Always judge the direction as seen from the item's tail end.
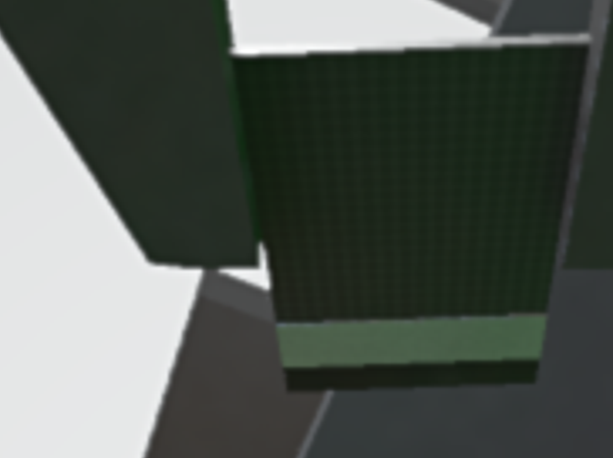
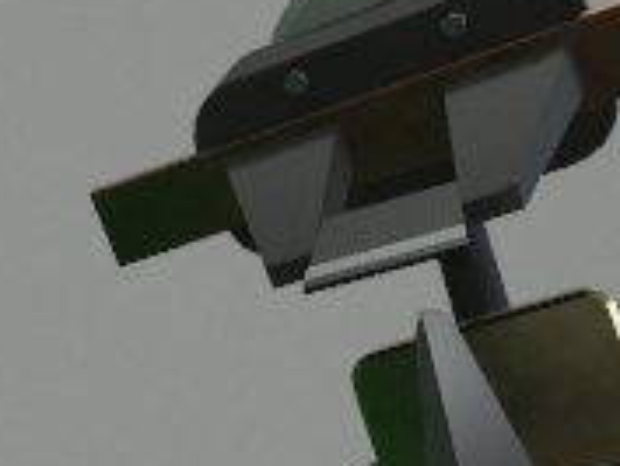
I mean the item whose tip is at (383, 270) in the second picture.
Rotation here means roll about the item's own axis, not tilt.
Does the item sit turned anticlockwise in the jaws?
yes

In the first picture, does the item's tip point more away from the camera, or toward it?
away
